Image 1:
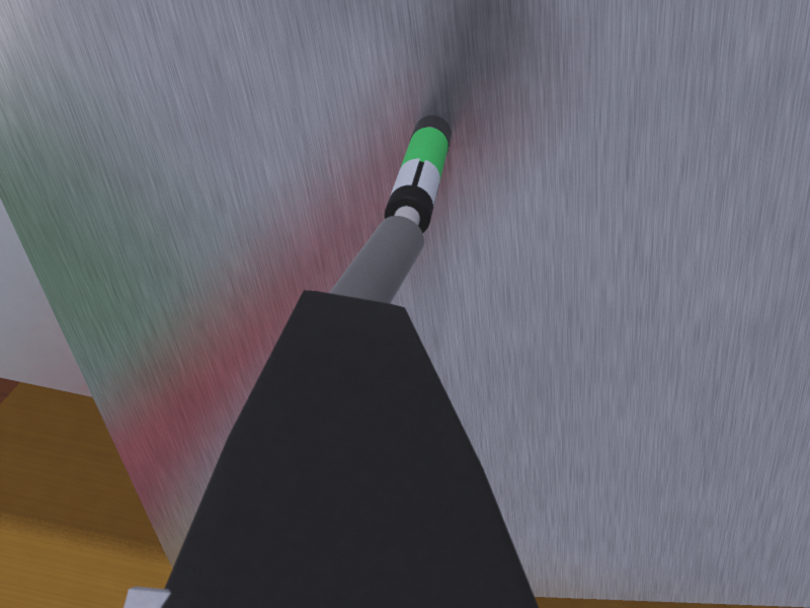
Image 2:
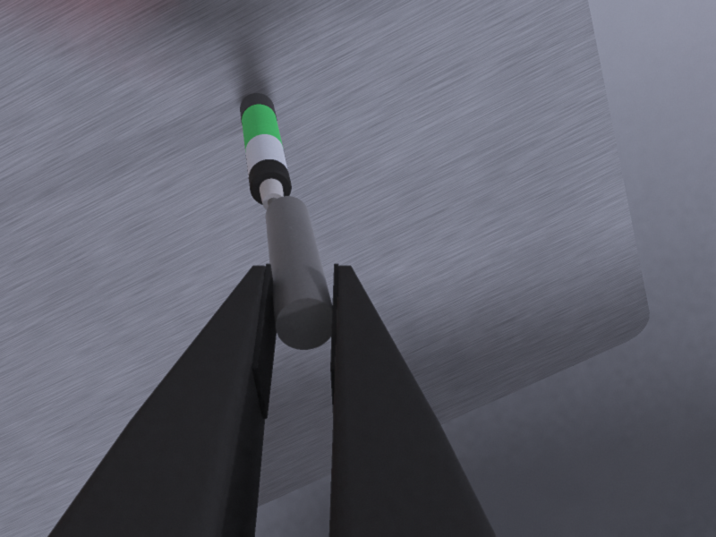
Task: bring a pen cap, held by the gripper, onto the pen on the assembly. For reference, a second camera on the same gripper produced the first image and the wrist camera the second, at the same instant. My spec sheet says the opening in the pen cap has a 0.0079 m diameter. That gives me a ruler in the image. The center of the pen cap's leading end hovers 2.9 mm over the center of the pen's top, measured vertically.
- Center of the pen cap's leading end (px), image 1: (400, 237)
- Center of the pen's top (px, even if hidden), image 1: (399, 243)
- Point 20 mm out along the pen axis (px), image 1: (386, 286)
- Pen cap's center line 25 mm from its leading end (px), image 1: (366, 290)
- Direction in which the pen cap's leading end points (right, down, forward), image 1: [0.29, -0.51, 0.81]
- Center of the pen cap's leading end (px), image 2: (287, 216)
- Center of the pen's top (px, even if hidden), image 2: (275, 212)
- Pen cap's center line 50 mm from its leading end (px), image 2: (303, 307)
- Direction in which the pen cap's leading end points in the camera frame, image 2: [-0.16, -0.45, 0.88]
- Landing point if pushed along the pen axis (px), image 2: (286, 210)
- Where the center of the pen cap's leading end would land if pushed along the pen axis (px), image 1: (402, 232)
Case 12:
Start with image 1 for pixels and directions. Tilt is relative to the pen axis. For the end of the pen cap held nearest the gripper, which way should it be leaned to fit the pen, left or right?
right
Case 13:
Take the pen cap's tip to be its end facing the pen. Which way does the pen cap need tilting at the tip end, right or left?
Left
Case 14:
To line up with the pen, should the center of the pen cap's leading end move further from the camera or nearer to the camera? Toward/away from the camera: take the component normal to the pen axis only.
Further
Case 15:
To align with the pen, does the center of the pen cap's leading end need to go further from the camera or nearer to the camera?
Further
